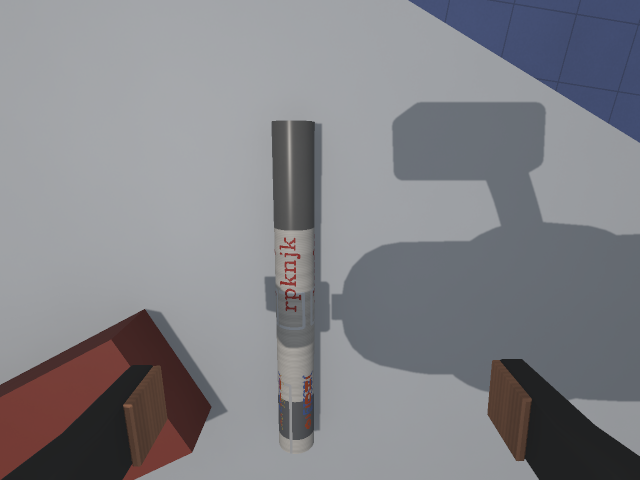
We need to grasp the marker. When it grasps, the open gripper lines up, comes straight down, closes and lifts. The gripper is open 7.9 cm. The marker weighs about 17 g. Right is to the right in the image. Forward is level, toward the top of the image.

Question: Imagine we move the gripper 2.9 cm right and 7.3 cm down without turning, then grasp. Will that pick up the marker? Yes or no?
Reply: No

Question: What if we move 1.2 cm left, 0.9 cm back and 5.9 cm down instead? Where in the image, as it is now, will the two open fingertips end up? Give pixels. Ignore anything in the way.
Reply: [196, 320] and [394, 317]

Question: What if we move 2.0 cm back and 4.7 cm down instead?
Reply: [218, 361] and [430, 358]
